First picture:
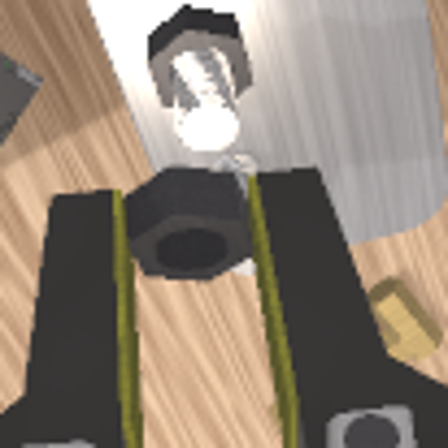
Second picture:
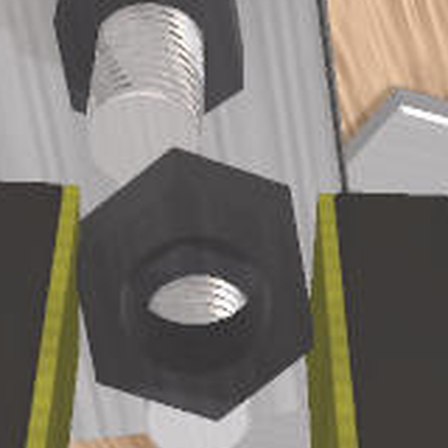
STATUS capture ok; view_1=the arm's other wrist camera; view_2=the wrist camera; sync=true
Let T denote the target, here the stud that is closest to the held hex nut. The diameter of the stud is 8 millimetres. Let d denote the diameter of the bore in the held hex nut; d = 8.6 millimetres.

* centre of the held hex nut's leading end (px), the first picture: (187, 200)
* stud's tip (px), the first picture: (209, 128)
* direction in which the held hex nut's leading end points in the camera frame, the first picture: [-0.07, -0.82, 0.57]
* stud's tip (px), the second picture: (142, 142)
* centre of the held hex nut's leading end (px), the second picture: (194, 258)
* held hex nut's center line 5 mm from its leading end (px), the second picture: (195, 292)
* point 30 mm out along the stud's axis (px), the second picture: (118, 446)
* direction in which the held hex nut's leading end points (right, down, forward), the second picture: [-0.04, -0.25, 0.97]
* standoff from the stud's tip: 12.9 mm
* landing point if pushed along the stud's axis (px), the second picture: (197, 146)
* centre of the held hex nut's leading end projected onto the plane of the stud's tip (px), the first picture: (179, 130)

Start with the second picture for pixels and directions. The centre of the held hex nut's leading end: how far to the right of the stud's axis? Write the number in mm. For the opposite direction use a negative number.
+3.7

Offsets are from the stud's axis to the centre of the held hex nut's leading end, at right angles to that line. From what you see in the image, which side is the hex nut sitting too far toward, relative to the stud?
The right

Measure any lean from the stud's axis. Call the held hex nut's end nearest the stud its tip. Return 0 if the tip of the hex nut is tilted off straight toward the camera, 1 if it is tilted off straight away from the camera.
1
